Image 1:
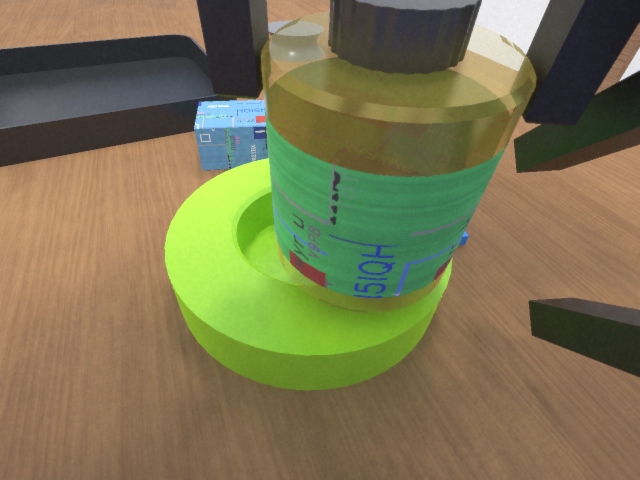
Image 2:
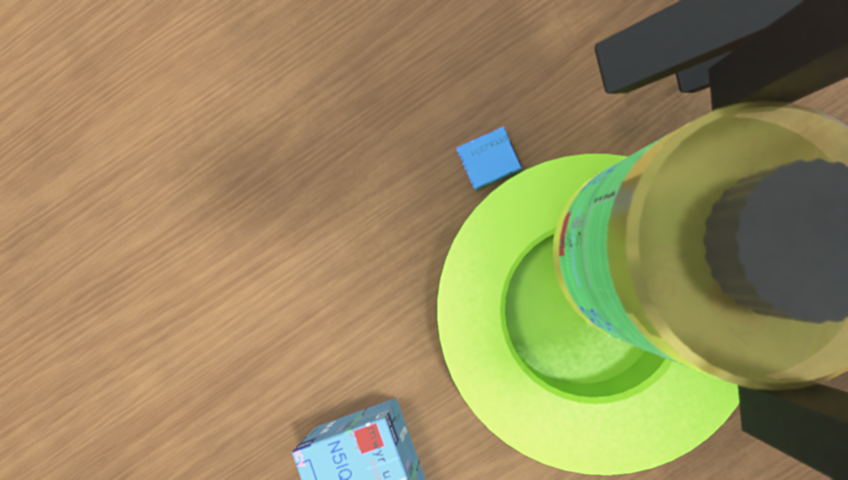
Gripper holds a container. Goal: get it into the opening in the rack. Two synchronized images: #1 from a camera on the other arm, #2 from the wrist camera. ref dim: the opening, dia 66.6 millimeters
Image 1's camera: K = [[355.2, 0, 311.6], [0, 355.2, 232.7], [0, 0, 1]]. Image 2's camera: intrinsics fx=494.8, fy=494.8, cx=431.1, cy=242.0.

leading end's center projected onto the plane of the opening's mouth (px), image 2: (632, 252)
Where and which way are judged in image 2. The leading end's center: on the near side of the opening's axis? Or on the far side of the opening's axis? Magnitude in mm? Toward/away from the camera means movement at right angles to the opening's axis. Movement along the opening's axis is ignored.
far side, 13.0 mm
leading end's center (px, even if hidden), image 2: (640, 252)
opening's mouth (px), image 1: (311, 224)
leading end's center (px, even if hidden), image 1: (360, 241)
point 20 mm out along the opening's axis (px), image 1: (312, 187)
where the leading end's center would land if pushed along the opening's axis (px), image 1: (357, 257)
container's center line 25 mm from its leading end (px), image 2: (674, 249)
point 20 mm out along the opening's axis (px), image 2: (606, 316)
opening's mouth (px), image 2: (592, 311)
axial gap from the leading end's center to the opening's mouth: 9.2 mm
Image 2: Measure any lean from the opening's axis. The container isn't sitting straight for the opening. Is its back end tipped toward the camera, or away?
Away
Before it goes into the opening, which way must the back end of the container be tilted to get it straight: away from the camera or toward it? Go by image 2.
The back end must be tilted 4° toward the camera.
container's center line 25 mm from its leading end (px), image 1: (369, 192)
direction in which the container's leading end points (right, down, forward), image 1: [-0.02, 0.68, 0.73]
